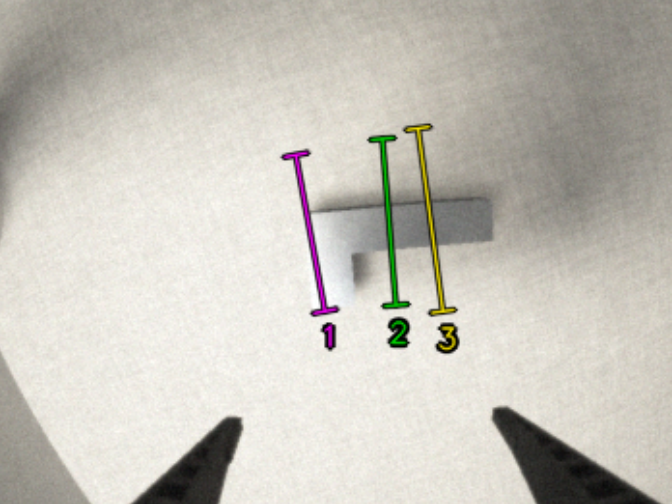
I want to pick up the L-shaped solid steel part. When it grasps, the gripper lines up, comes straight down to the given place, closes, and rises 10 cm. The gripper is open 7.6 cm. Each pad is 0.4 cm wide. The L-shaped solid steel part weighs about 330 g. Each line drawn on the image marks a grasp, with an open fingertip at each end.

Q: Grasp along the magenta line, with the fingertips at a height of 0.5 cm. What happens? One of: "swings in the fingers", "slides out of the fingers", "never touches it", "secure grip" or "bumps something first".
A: slides out of the fingers
